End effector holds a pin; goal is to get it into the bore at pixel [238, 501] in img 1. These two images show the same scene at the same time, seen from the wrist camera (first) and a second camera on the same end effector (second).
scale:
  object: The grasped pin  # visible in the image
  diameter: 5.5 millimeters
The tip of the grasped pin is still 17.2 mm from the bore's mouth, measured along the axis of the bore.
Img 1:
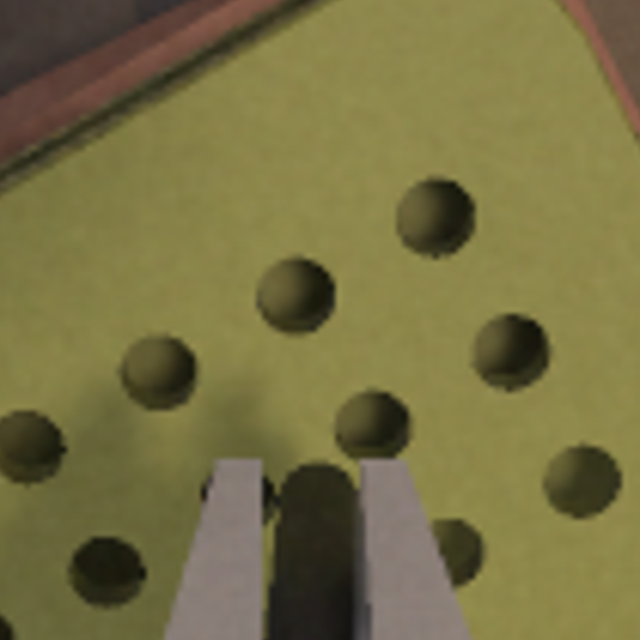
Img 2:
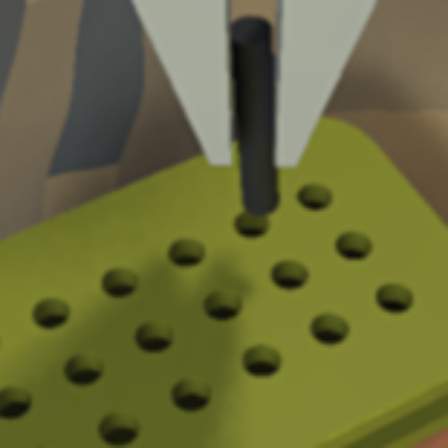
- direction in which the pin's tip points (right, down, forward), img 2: [0.05, 0.51, 0.86]
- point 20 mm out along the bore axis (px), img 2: x=220, y=219
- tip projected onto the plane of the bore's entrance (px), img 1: x=312, y=429
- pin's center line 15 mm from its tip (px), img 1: x=313, y=578
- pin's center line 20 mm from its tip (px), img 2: x=254, y=104
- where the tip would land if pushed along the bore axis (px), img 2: x=259, y=274
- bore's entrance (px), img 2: x=223, y=304
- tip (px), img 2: x=260, y=201

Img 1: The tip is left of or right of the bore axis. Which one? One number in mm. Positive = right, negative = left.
5.8

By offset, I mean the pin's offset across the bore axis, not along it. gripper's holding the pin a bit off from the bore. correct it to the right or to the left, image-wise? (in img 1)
to the left
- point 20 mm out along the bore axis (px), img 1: x=236, y=592
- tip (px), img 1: x=318, y=499

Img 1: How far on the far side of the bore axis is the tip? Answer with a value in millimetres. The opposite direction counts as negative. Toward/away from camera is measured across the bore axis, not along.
-5.6

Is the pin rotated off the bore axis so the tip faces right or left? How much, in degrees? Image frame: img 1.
2.6° right
